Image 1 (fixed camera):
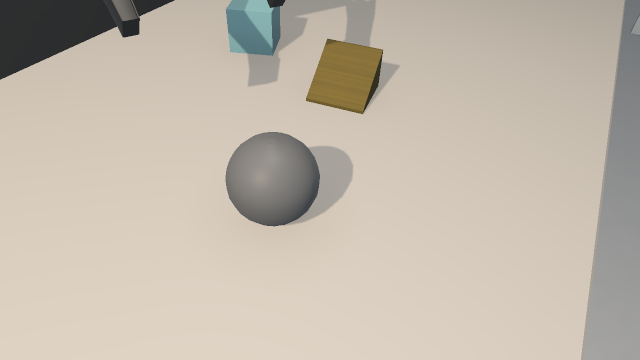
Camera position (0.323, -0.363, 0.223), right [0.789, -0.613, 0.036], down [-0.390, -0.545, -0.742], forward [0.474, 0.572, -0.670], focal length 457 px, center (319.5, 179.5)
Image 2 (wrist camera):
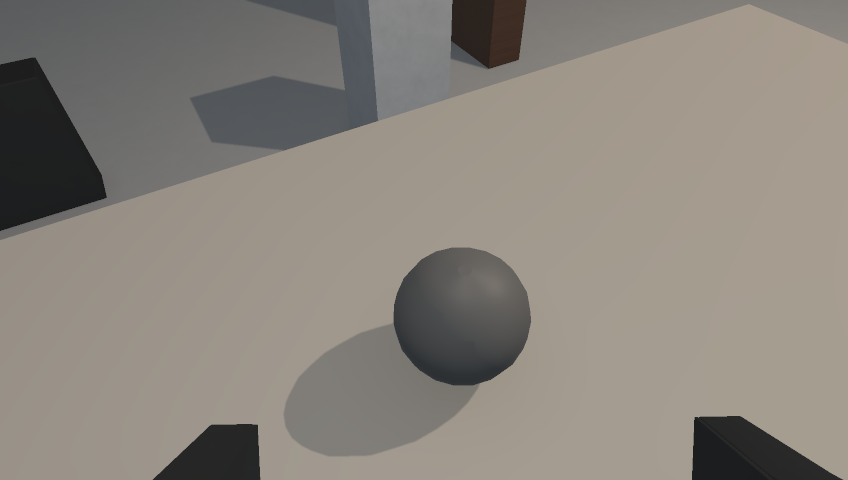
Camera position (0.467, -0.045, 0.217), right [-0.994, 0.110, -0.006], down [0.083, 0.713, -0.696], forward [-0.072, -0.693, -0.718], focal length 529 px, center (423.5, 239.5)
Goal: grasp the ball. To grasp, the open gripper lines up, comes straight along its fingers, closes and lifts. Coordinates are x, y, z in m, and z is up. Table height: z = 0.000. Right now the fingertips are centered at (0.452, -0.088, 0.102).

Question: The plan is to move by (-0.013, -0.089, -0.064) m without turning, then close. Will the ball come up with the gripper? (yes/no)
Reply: yes
